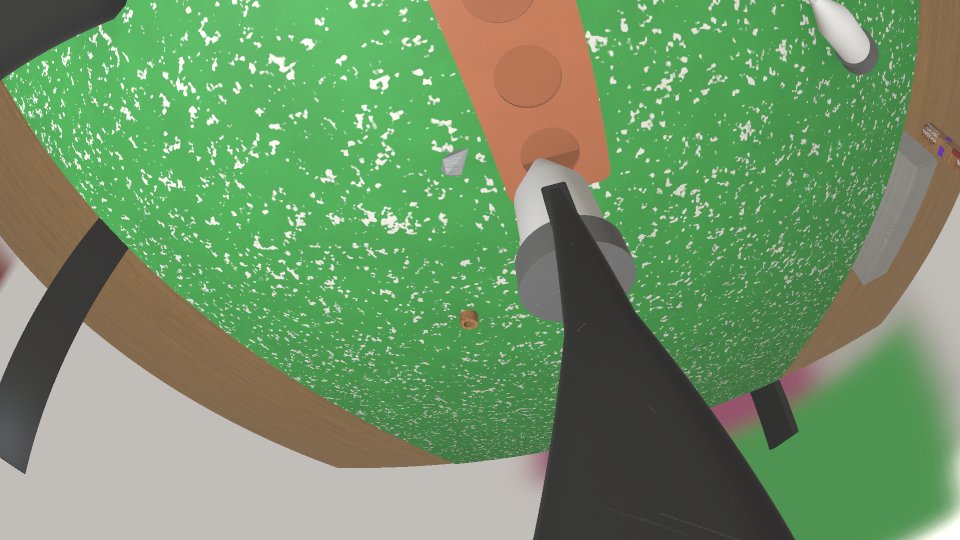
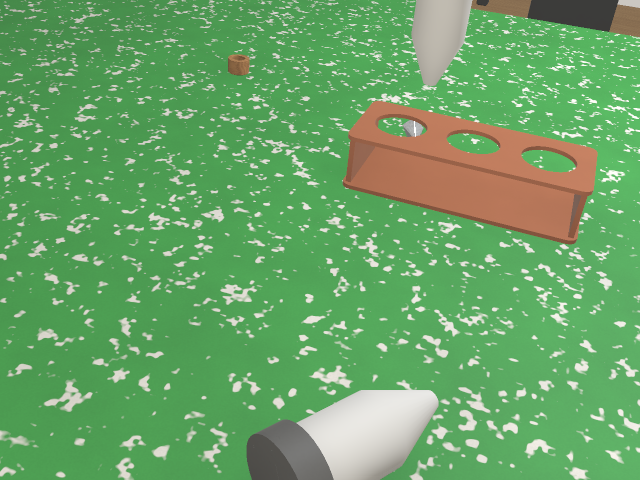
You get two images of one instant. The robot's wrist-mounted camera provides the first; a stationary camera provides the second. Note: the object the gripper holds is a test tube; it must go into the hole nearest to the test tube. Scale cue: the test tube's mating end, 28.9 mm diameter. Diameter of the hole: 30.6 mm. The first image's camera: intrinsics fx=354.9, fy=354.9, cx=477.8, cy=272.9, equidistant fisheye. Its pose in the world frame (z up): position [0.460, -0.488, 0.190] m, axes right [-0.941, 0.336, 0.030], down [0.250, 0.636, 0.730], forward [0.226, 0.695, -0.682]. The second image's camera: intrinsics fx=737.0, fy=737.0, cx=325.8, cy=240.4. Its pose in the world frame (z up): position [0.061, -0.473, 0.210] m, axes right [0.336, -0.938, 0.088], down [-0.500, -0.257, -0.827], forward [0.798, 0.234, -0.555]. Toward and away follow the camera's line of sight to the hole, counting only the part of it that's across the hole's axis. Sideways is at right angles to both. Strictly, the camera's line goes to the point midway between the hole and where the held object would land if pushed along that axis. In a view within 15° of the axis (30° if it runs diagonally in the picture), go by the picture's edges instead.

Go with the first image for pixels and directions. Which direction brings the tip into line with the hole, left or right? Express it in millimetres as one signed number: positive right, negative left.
6.1
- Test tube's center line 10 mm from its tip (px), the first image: [544, 177]
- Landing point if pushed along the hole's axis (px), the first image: [531, 140]
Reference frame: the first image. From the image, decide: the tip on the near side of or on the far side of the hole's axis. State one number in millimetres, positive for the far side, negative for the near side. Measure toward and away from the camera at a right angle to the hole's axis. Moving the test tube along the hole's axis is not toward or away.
-11.5
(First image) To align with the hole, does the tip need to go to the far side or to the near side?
Far side
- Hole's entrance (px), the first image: [550, 154]
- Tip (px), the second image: [429, 83]
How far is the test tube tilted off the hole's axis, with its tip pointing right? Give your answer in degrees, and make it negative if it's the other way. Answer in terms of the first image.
0
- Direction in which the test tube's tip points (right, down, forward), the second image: [-0.09, 0.83, 0.56]
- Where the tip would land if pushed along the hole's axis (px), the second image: [422, 124]
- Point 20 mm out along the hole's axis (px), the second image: [406, 92]
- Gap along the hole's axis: 25.4 mm
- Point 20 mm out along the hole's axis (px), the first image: [559, 175]
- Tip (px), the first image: [540, 165]
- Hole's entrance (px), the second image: [401, 125]
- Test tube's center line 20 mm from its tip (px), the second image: [435, 48]
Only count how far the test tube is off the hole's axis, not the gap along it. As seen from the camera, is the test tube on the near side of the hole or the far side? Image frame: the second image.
far
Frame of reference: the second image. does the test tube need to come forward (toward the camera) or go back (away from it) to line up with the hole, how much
forward, 5.0 mm
